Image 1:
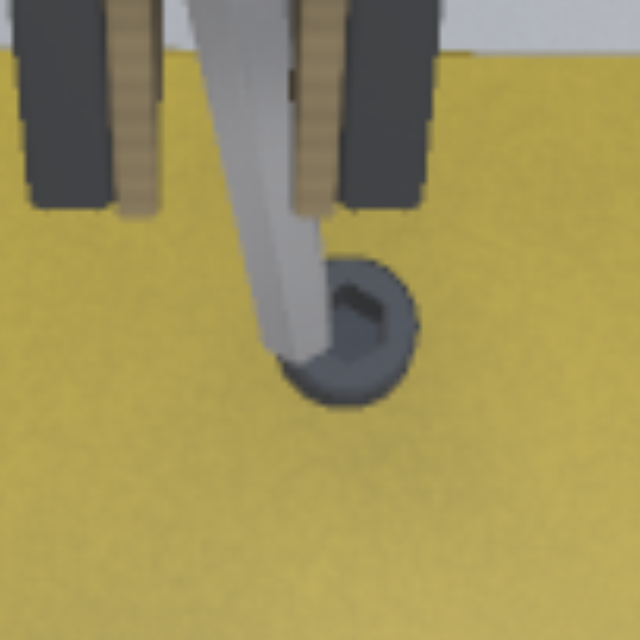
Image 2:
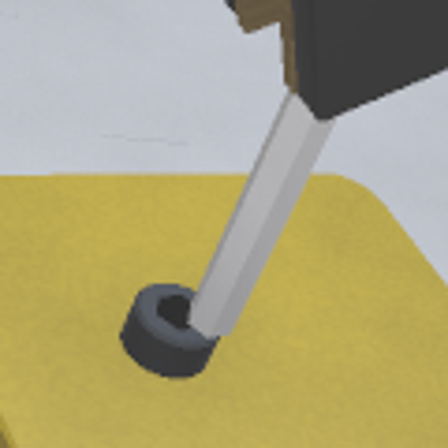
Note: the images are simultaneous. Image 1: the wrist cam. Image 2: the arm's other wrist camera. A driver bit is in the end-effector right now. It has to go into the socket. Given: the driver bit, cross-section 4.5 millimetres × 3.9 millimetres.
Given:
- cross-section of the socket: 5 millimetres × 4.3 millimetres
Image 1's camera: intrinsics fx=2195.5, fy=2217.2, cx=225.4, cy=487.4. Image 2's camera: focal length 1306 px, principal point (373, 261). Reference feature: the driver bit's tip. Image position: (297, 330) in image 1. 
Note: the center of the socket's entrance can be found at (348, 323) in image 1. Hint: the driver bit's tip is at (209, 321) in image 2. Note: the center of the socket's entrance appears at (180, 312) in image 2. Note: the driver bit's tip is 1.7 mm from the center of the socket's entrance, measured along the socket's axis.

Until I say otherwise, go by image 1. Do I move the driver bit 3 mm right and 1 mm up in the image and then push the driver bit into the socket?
No. Tilt the driver bit's tail end 5° right and 6° down in the image, pivoting on its tip. Then make that move, and push it straight in.
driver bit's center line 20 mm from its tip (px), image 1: (274, 197)
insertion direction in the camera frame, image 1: [0.00, 0.16, 0.99]
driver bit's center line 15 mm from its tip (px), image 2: (264, 205)
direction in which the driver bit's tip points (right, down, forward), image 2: [-0.38, 0.66, 0.65]
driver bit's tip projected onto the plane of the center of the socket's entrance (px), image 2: (202, 335)
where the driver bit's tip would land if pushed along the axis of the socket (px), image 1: (296, 337)
